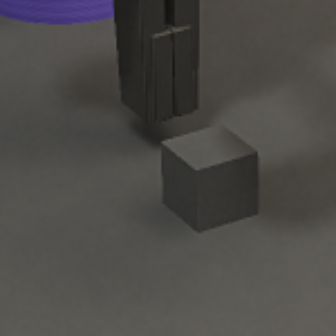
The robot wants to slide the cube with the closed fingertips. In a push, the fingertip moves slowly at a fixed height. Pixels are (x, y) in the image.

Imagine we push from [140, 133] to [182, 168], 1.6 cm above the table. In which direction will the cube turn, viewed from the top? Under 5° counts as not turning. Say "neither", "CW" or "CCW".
CCW
